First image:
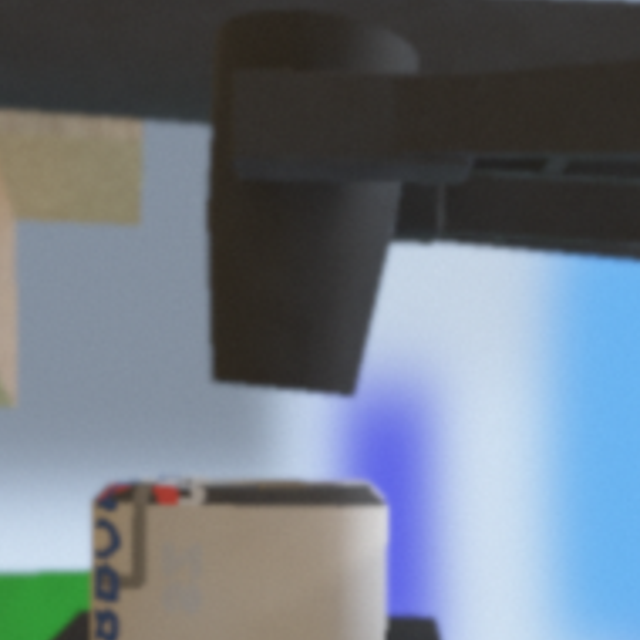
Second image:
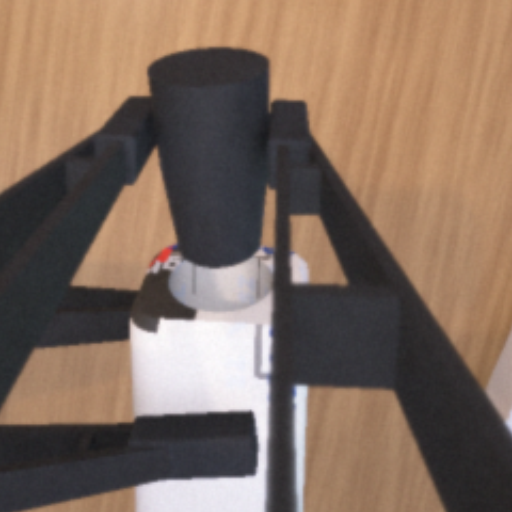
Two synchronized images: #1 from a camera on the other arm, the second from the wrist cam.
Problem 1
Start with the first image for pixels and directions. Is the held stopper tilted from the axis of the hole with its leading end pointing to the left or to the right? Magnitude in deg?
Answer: 5° left
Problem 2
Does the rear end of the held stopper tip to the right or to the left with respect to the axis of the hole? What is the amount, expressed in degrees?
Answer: 5° right
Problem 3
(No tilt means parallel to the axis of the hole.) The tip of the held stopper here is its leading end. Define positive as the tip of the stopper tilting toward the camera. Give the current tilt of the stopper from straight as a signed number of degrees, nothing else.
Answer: -3
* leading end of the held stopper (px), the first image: [283, 390]
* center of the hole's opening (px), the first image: [249, 482]
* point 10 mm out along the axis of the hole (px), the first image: [250, 389]
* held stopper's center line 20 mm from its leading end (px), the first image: [302, 201]
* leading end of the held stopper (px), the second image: [220, 241]
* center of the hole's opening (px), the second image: [221, 278]
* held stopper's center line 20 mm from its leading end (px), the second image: [214, 145]
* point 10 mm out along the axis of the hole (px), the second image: [221, 232]
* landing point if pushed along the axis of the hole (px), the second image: [220, 289]
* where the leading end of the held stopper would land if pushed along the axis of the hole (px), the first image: [282, 482]
